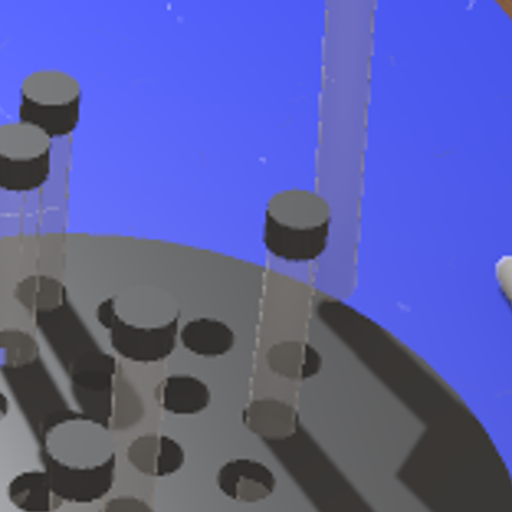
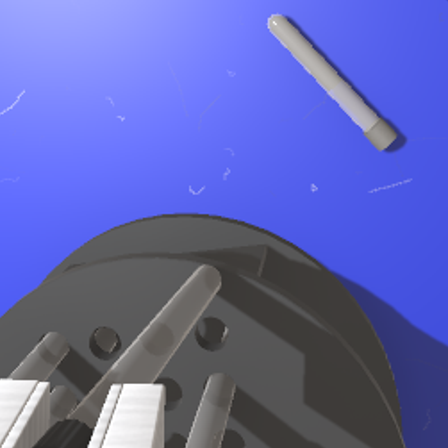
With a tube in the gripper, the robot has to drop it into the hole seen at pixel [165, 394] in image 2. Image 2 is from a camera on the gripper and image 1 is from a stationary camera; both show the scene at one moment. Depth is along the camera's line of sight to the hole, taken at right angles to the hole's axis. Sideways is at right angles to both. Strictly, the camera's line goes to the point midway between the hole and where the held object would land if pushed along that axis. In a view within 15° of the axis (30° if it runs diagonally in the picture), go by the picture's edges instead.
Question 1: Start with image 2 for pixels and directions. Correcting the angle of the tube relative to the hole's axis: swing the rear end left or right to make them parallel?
right
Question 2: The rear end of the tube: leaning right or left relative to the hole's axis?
left
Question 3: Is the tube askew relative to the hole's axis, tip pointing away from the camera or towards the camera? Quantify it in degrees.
away, 1°
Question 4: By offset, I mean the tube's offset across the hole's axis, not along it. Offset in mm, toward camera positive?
43.9 mm
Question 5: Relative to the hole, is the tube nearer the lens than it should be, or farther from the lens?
Nearer
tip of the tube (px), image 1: (332, 289)
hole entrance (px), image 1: (182, 394)
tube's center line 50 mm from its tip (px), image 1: (345, 91)
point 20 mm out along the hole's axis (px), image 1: (189, 322)
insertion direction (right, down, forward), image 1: [0.02, 0.78, 0.62]
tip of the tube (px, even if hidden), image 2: (208, 278)
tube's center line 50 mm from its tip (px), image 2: (153, 348)
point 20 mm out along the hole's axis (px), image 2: (149, 432)
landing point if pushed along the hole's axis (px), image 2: (210, 273)
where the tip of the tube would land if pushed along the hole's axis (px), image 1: (330, 304)
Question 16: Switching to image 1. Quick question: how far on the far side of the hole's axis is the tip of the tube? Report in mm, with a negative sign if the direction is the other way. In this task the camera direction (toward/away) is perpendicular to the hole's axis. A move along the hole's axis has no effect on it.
34.0
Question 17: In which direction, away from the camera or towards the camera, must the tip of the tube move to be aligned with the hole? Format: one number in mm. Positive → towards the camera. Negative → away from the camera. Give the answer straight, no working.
34.0
